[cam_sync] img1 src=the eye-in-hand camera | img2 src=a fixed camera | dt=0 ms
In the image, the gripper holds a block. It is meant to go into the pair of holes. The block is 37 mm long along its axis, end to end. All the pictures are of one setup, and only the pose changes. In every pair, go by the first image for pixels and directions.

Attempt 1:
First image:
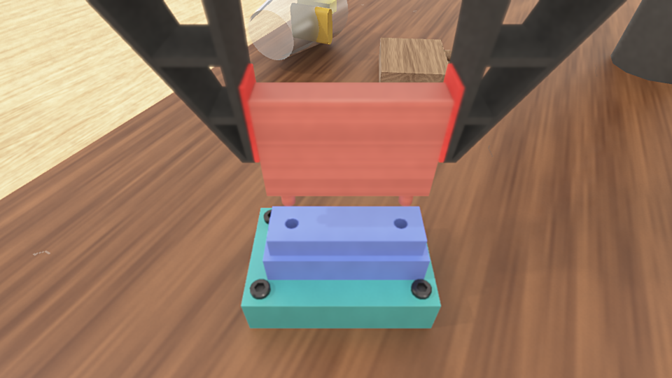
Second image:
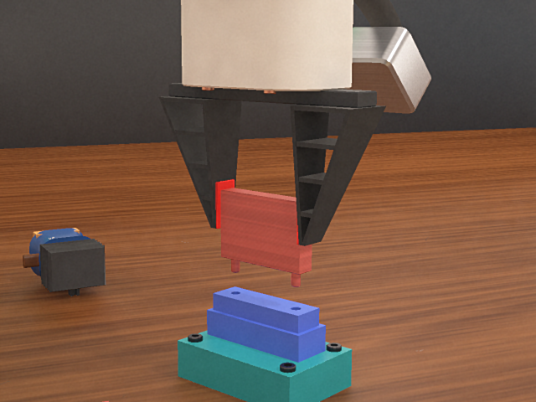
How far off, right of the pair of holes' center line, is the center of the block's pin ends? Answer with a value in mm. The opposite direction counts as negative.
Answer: 0.0
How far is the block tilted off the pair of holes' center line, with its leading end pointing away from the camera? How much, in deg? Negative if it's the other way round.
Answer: 0
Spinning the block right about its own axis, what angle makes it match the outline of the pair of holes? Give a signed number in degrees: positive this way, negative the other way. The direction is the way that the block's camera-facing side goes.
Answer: 0
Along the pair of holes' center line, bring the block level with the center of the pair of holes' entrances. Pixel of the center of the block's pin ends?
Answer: (346, 223)
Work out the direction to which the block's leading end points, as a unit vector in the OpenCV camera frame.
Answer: [0.00, 0.71, 0.71]
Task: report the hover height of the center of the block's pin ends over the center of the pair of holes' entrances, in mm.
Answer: 9.6

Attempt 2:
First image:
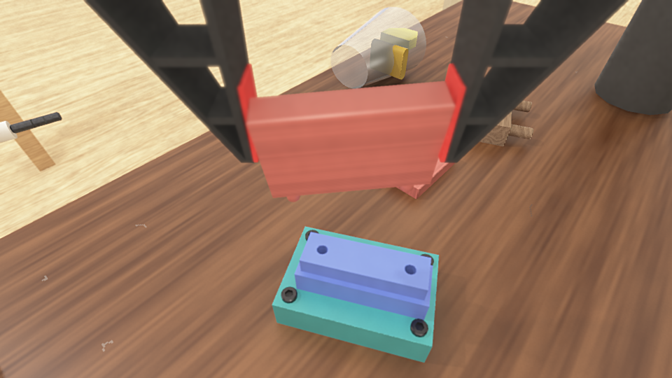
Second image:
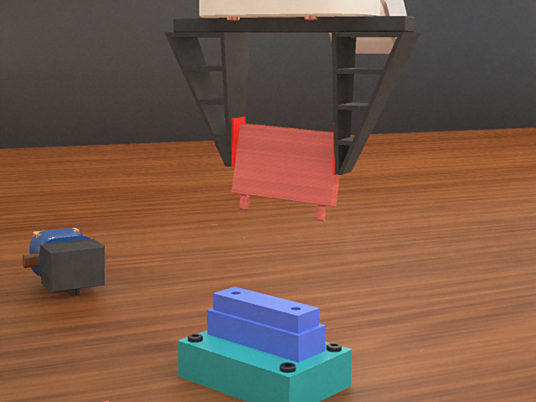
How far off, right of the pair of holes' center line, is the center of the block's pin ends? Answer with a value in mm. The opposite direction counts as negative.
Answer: -6.8
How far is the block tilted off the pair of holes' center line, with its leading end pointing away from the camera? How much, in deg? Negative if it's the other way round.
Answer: 12
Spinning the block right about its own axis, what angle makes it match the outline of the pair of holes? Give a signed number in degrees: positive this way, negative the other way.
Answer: -19
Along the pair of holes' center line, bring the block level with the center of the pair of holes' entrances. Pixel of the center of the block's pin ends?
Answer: (347, 261)
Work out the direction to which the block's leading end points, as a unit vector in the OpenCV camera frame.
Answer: [0.04, 0.55, 0.83]
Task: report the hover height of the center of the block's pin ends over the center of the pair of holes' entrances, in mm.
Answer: 38.0

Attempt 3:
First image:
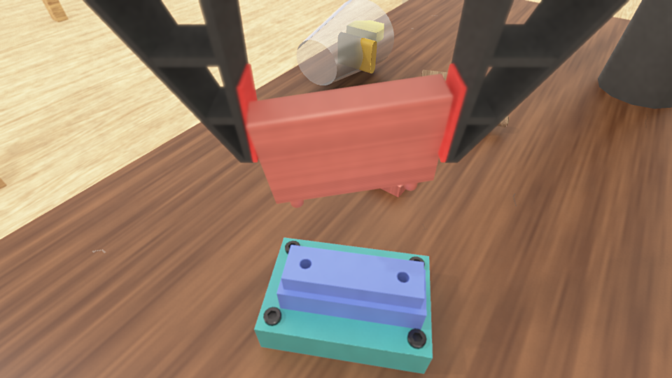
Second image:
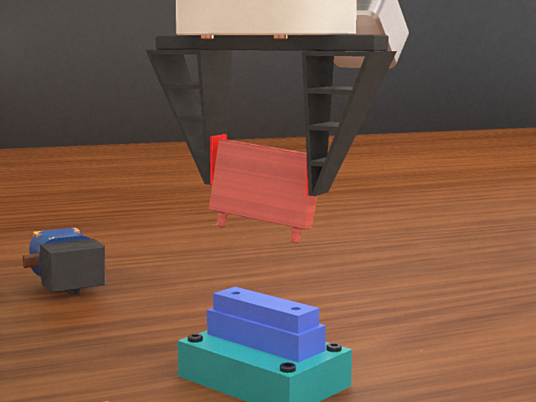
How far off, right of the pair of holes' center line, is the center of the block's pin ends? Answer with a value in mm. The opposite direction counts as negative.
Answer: -1.4
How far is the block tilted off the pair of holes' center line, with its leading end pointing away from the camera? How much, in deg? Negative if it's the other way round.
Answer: 9
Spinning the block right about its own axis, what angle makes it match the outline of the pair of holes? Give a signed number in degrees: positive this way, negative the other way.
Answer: -16
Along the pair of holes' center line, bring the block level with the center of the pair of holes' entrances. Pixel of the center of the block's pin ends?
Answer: (350, 252)
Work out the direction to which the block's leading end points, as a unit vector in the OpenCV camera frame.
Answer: [0.08, 0.59, 0.81]
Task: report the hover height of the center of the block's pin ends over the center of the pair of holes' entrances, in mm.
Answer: 30.7

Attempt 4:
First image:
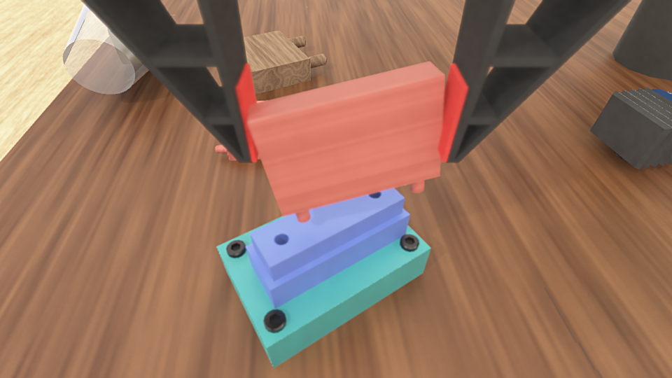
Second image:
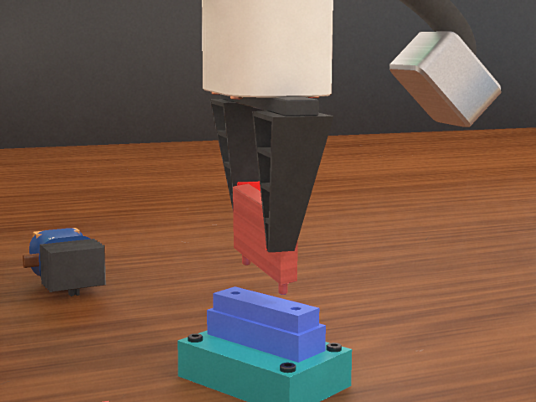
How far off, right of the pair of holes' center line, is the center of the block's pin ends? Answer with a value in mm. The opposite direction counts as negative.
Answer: 9.2
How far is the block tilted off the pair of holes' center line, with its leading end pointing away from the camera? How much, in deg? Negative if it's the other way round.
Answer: -2
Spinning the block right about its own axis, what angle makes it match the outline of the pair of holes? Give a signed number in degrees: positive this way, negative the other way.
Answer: 21
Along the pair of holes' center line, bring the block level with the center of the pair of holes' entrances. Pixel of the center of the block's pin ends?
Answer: (360, 220)
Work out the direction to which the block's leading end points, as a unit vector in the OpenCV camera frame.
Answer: [0.16, 0.73, 0.66]
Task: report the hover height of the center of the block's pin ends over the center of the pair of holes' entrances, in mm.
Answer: 7.4

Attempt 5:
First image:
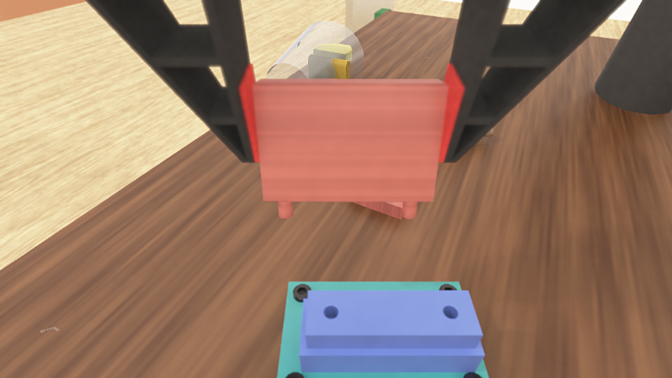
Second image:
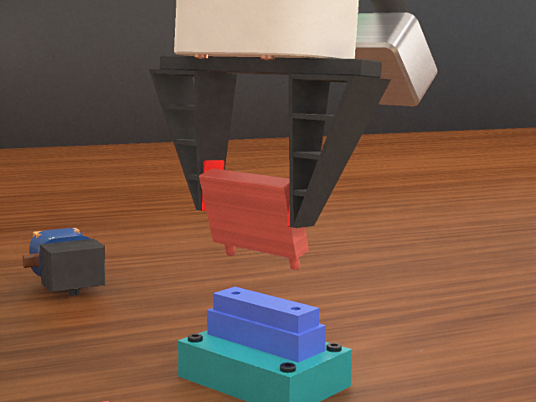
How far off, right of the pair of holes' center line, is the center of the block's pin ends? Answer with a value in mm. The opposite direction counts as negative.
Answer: -15.0
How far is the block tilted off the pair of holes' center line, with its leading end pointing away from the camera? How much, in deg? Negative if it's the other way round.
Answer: -15
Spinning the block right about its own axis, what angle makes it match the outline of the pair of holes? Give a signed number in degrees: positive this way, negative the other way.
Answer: 0
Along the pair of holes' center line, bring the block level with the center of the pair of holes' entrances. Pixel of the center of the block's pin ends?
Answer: (345, 266)
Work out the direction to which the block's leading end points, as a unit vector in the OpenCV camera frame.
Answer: [0.00, 0.91, 0.42]
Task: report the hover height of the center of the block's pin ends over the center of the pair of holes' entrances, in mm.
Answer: 22.7

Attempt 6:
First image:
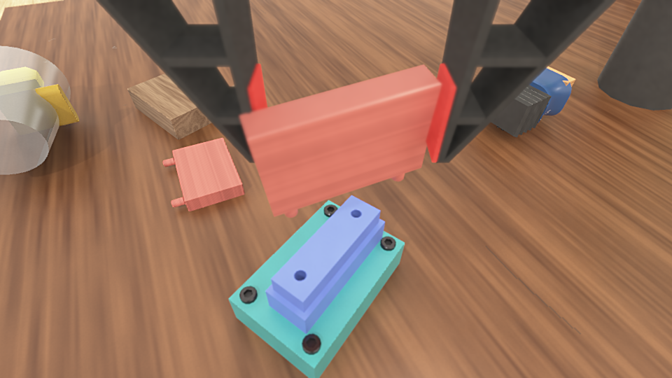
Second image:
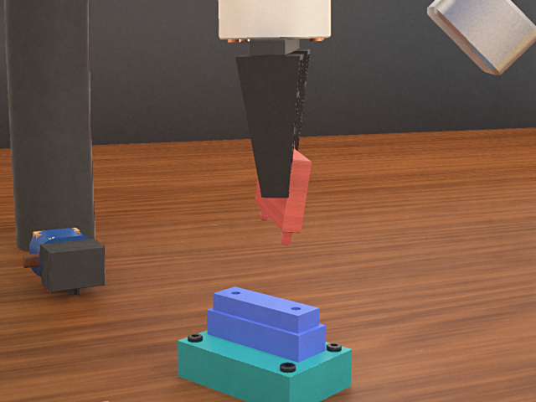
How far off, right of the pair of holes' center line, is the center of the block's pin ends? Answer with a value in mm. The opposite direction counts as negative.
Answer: 4.7
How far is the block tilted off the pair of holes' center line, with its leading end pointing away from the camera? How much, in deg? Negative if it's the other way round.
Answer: 8
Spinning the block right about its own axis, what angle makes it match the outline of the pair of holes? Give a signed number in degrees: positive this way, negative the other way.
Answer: 33
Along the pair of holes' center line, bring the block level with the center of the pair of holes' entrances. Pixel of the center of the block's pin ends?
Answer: (342, 250)
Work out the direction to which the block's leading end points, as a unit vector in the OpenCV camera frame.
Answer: [0.04, 0.58, 0.81]
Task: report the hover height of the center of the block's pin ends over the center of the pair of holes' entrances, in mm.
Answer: 29.6
